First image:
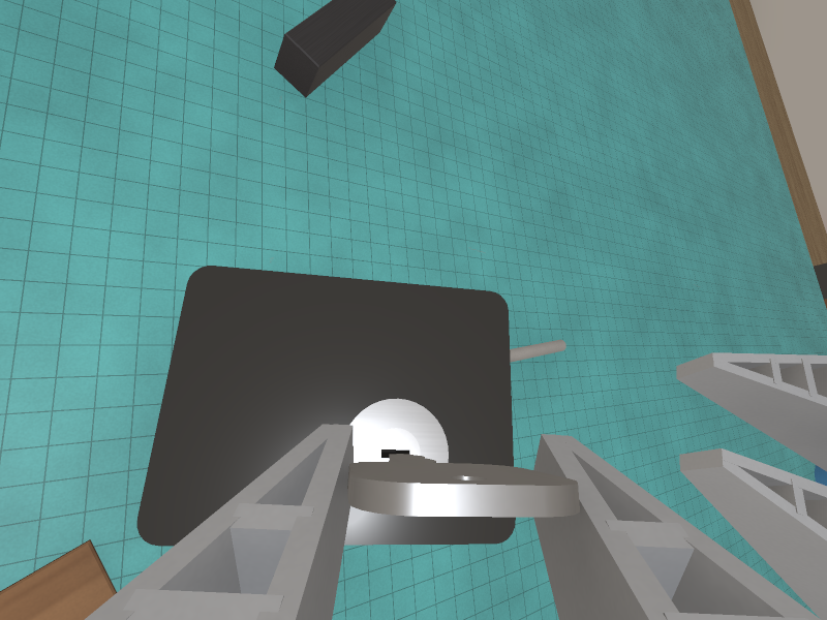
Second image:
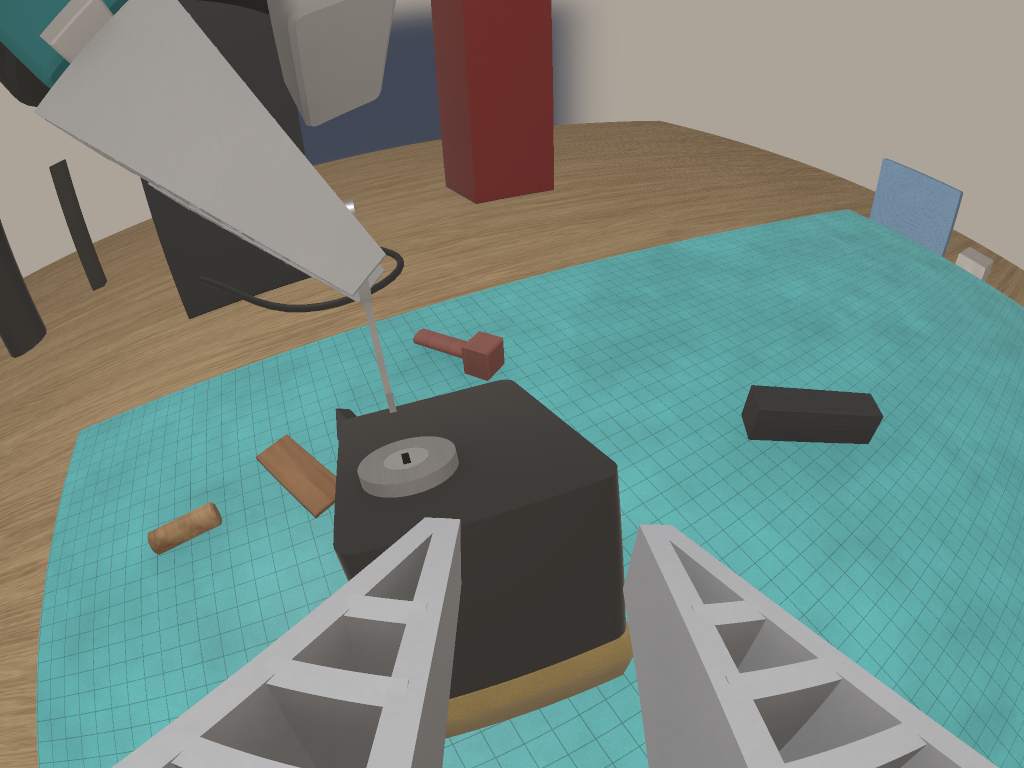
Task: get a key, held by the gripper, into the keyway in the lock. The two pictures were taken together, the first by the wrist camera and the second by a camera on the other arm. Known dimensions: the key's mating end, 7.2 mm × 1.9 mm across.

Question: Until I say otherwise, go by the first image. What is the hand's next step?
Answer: It's lined up and straight, so guide it straight in.
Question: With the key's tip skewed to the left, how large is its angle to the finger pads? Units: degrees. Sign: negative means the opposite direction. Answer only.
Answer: 8
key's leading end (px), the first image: [403, 458]
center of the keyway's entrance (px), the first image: [395, 454]
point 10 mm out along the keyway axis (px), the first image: [400, 456]
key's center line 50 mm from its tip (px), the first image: [466, 491]
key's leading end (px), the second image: [393, 411]
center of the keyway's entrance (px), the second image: [406, 458]
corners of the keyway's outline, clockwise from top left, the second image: [401, 454], [408, 452], [411, 462], [403, 464]
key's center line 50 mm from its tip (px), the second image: [351, 226]
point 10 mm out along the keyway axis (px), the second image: [397, 426]
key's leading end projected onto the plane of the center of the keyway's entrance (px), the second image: [405, 458]
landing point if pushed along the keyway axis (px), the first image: [395, 454]
